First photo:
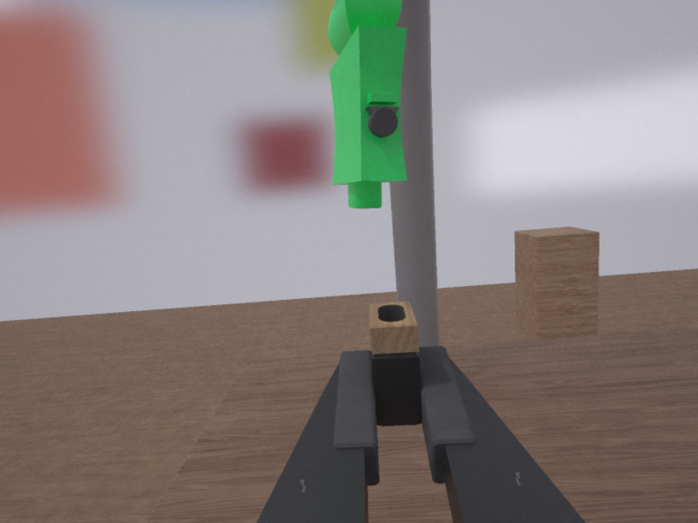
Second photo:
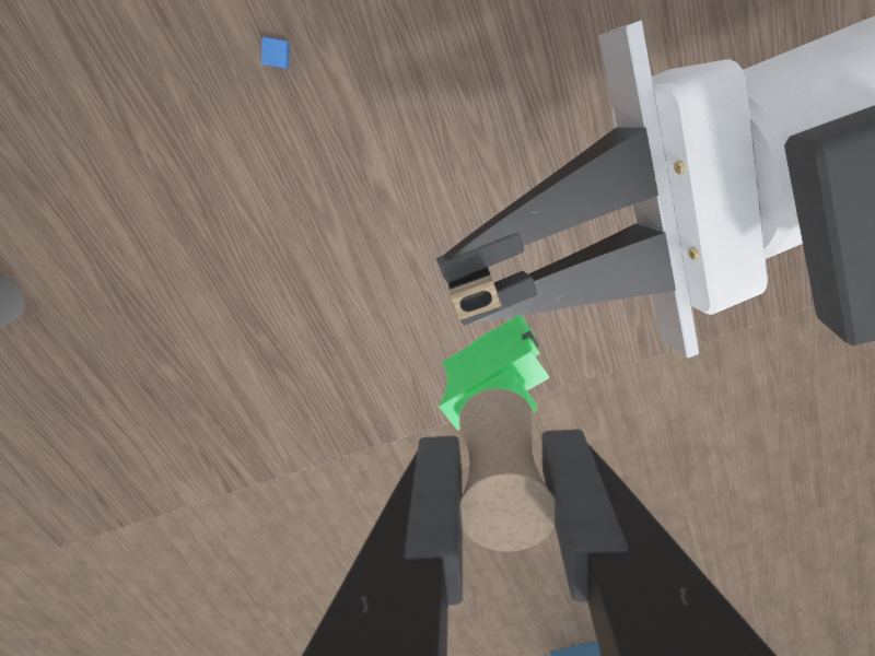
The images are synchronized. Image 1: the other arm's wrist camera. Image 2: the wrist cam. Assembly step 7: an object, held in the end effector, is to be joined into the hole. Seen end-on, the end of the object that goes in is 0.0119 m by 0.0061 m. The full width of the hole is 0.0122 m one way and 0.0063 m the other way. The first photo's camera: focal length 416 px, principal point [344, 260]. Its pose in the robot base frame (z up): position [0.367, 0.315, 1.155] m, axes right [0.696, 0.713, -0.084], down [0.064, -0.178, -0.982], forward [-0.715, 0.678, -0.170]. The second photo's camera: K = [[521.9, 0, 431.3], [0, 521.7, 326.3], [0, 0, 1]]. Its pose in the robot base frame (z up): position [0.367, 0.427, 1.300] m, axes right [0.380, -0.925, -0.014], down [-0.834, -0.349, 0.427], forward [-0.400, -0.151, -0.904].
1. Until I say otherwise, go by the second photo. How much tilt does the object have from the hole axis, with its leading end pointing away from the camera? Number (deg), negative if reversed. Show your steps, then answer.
Leading end at [487, 342]
50 mm back along its center line: [497, 429]
If it were straight, that would be at [512, 435]
The difference has a component of 9.0 px closer to the camera
At about 3.5 px/mm, that's 9.0 / 3.5 = 2.6 mm
Its rear end leans asin(2.6 / 50) = 3° that way, so its leading end points farther from the camera
Answer: 3
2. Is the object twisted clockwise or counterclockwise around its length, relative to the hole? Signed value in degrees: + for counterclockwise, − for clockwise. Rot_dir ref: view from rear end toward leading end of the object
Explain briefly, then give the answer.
Across its leading end, its midline runs from [472, 351] to [502, 333]
Matched to the hole, that would run from [470, 347] to [504, 337]
So it's rolled about 16° counterclockwise
Answer: 16
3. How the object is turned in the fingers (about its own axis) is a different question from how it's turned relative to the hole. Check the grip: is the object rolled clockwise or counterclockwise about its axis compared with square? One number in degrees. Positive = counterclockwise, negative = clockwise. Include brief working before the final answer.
Across its leading end, its midline runs from [472, 351] to [502, 333]
Square in the fingers, that would run from [470, 343] to [504, 341]
So it's rolled about 30° counterclockwise
Answer: 30
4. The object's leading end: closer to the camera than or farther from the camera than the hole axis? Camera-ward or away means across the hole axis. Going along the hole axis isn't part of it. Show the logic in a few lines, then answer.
The second photo: leading end at [487, 342], hole at [476, 301]
The first photo: leading end at [364, 207], hole at [391, 312]
Let g be the gap along the axis, d the offset away from the second photo's camera, and s the offset to the right in the second photo
s ≈ 0.2 mm
In the second photo it looks 13.7 mm out along the axis: 0.38 g + 0.93 d = 13.7
In the first photo it looks 23.7 mm out along the axis: 0.94 g + 0.01 d - 0.33 s = 23.7
Solving: g = 25.2 mm, d = 4.4 mm
Answer: farther
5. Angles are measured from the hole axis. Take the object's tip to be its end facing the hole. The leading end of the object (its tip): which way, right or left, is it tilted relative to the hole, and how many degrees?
Right, 3°
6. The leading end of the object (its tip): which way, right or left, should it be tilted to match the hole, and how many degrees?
Left, 3°
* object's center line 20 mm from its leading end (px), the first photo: [363, 115]
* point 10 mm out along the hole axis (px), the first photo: [388, 271]
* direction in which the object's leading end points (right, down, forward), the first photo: [0.02, 0.99, 0.16]
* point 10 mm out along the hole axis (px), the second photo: [478, 311]
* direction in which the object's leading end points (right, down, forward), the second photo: [0.05, -0.38, 0.92]
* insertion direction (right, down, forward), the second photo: [-0.02, -0.41, 0.91]
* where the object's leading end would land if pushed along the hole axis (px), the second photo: [479, 312]
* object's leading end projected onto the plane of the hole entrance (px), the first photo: [372, 313]
